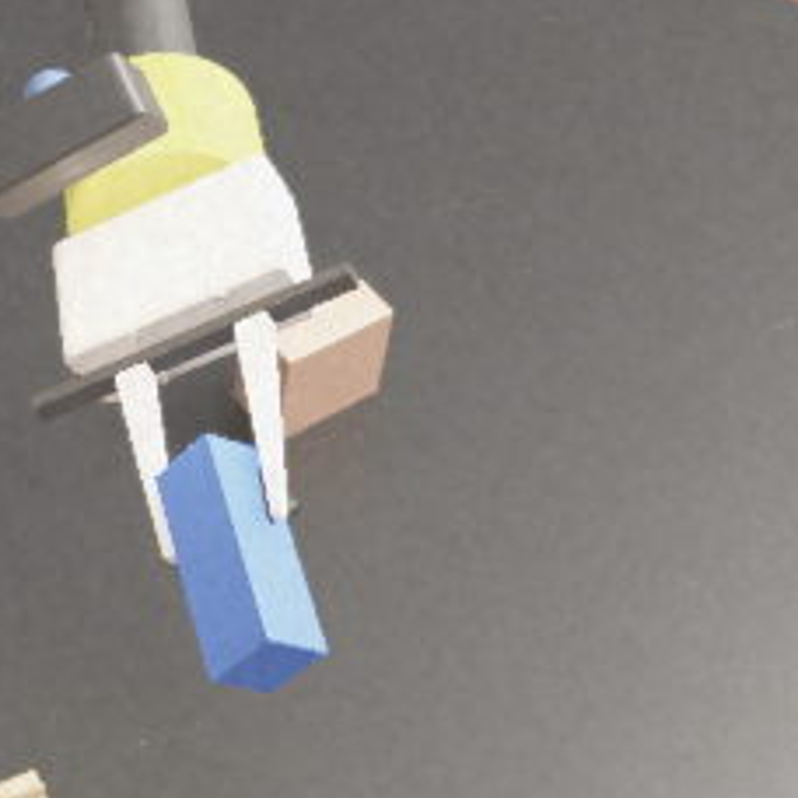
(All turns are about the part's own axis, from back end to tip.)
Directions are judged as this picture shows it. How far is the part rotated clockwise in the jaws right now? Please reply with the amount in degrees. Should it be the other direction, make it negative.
-24

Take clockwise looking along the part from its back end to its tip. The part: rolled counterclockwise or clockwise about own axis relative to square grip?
clockwise
